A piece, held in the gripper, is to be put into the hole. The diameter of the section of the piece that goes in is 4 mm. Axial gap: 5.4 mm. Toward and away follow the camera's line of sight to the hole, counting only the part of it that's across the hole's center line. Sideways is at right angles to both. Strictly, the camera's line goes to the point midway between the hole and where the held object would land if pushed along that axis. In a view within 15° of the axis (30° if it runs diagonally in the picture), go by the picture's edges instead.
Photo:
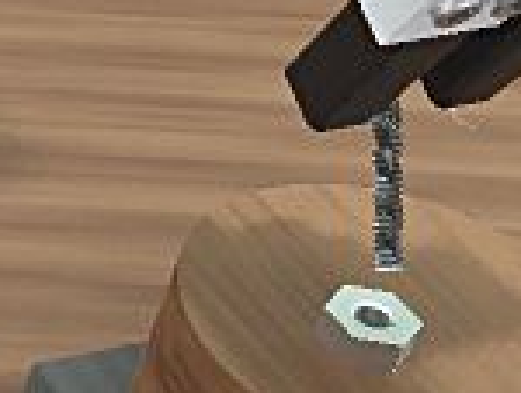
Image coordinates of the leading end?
(388, 270)
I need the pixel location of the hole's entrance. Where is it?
(374, 315)
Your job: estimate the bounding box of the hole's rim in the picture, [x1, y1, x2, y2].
[355, 303, 392, 327]
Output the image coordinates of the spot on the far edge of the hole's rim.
(378, 305)
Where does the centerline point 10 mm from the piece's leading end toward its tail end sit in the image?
(388, 189)
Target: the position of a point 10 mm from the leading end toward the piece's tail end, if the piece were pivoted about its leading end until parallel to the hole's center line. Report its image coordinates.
(416, 205)
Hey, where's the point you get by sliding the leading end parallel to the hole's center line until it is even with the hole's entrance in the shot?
(374, 304)
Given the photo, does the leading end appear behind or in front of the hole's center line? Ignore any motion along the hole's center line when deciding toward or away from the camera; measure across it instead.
Behind
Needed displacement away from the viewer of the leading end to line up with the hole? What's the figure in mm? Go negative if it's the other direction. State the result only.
-2.3
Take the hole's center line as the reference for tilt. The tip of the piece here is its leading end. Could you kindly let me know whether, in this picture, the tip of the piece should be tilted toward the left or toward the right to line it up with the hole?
The tip should be tilted toward the left.
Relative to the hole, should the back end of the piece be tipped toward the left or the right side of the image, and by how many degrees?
Toward the right side, 22.7 degrees
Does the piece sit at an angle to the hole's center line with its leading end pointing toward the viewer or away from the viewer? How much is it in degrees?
25.8 deg toward
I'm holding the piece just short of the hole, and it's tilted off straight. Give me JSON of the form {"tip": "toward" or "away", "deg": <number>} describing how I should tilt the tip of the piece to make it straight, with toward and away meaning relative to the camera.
{"tip": "away", "deg": 25.8}
